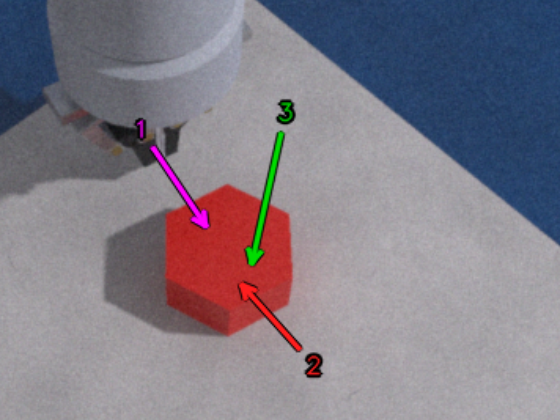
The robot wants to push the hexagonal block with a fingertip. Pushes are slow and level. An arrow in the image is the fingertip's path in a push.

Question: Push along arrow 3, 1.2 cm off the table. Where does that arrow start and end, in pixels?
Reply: From (281, 133) to (251, 262)

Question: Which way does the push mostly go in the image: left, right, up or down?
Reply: down

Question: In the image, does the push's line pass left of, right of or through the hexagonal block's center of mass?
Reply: Right of it

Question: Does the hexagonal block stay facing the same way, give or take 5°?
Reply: No
